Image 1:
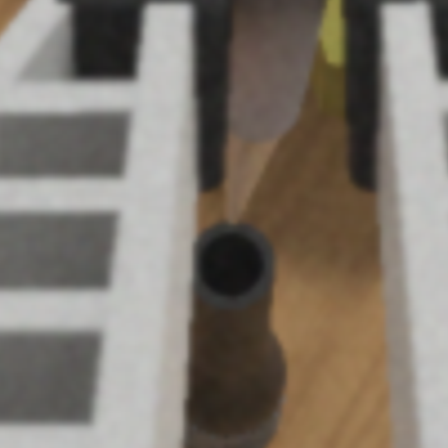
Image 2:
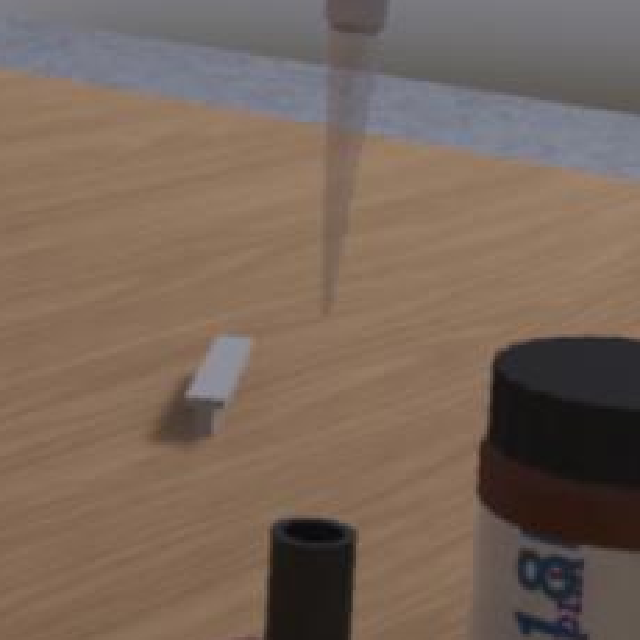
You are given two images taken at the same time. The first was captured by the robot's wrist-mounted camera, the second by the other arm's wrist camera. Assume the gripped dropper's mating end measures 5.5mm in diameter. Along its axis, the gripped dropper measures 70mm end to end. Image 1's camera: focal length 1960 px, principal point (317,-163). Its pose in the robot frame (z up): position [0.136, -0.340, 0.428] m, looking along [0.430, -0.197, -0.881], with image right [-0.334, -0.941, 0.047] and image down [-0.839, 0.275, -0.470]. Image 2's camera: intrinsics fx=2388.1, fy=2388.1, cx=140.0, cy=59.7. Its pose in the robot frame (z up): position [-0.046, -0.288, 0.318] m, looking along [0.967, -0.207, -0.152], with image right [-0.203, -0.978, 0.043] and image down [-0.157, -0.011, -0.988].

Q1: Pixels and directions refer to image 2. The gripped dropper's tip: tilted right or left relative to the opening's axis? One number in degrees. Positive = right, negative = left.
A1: -3

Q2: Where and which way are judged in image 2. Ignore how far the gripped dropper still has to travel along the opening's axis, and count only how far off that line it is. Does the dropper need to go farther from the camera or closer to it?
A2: Farther from the camera, by 2.6 mm.

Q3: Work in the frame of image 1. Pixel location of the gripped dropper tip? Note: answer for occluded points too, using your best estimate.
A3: (232,217)

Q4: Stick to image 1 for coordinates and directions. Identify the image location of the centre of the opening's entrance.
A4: (231,264)

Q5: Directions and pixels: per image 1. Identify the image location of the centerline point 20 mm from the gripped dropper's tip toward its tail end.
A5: (247,146)

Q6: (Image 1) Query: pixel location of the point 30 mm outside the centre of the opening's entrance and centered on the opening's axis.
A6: (233,170)

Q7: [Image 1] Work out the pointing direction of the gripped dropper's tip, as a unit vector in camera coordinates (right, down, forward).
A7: [-0.10, 0.46, 0.88]

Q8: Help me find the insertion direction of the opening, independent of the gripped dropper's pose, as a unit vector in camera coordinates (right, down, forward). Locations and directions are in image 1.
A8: [-0.05, 0.47, 0.88]

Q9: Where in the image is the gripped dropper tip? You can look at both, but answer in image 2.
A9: (325,314)

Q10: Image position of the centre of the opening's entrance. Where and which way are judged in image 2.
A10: (313,531)

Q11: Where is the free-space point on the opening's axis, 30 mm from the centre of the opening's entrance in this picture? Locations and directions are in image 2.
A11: (329,256)

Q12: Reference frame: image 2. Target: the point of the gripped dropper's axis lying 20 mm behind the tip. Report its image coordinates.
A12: (345,126)

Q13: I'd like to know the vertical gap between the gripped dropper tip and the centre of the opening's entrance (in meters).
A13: 0.0245

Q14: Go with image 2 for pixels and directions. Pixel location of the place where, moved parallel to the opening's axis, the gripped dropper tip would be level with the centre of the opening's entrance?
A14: (312,540)

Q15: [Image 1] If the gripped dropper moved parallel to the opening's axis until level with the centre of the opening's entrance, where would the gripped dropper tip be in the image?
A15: (230,289)
